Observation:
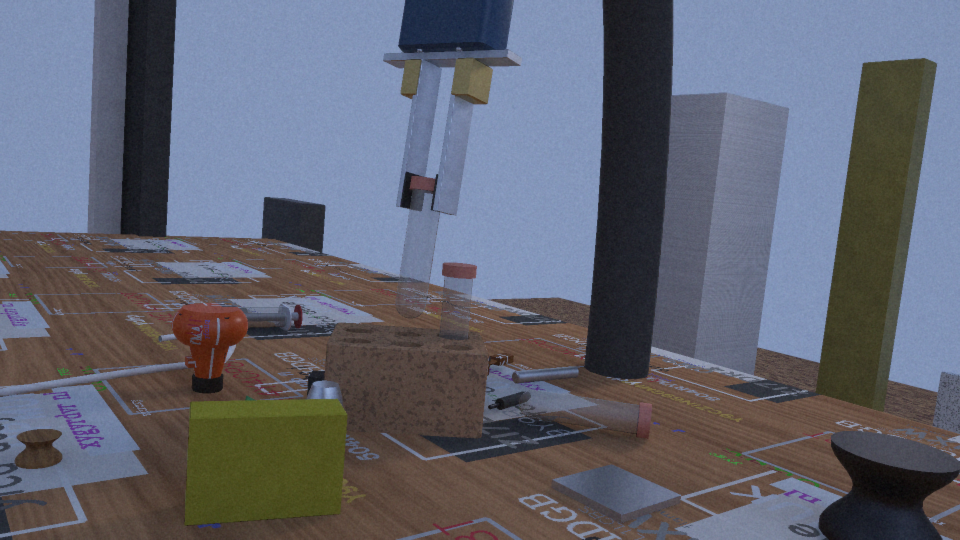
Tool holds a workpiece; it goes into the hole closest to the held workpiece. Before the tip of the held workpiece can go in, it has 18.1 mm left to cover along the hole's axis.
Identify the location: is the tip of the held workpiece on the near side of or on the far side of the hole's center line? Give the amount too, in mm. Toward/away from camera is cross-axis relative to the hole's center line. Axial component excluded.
Hard to tell from this view: probably between 10.0 mm to the near side and 4.0 mm to the far side. I'd look again from closer, or from another side.
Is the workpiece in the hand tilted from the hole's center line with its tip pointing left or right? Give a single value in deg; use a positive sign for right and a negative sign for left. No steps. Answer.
-4
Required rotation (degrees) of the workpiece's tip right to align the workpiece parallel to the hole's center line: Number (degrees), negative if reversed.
4
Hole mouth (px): (406,343)
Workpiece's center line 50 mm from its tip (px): (419,248)
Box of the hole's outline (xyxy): [390, 339, 422, 346]
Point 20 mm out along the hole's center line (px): (408,315)
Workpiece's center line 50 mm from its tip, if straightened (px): (413,248)
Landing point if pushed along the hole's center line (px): (406,343)
